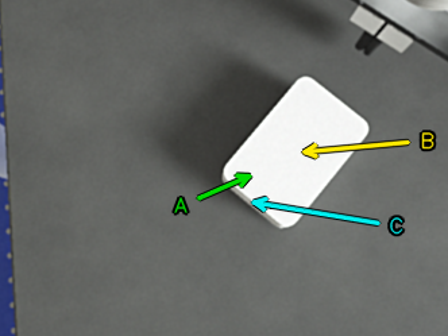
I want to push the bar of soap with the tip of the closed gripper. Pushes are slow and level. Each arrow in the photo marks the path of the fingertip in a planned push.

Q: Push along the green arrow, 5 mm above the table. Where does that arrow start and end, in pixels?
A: From (199, 198) to (249, 176)

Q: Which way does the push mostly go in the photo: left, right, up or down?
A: right

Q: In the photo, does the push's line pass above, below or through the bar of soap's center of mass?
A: Through it

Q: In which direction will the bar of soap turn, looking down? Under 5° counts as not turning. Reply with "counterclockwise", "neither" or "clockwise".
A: neither
